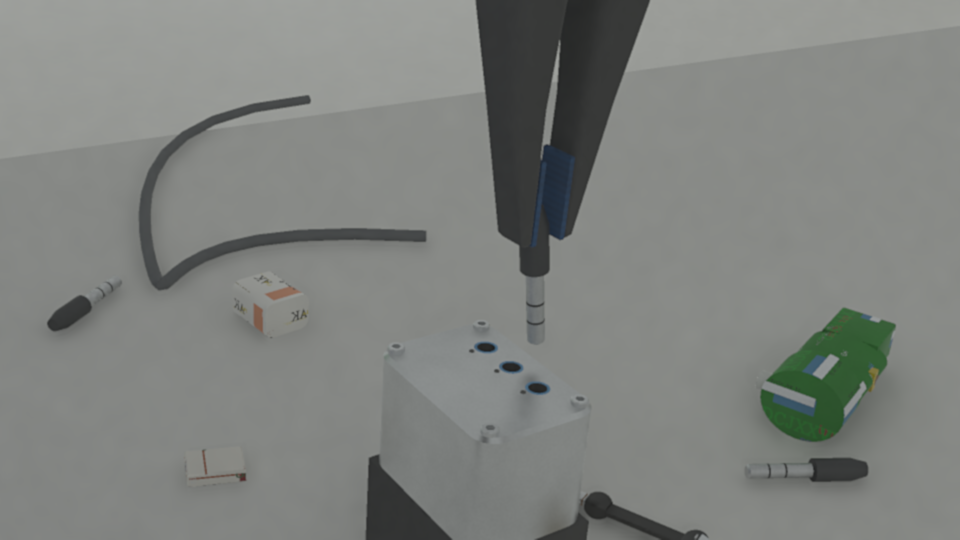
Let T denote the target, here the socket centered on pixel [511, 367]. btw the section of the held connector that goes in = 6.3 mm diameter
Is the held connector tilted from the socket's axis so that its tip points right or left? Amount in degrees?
Right, 5.7 deg
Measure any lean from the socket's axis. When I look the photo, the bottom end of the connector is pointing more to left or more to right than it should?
right
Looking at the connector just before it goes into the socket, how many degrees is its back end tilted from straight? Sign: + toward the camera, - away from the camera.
+6.7°
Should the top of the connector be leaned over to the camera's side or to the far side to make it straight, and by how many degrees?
To the far side, 6.7 degrees.
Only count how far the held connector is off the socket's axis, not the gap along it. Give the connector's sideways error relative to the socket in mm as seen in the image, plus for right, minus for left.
+7.7 mm
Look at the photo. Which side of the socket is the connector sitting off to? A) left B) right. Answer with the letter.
B
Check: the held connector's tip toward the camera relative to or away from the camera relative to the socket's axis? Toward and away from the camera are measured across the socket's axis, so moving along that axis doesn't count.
Away
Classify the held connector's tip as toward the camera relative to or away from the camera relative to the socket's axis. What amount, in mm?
Away, 6.9 mm
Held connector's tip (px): (535, 341)
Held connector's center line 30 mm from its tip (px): (534, 269)
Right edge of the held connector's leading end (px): (542, 341)
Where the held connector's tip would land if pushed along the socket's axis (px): (533, 359)
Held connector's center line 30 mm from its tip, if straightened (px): (543, 264)
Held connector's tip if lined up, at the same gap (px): (513, 348)
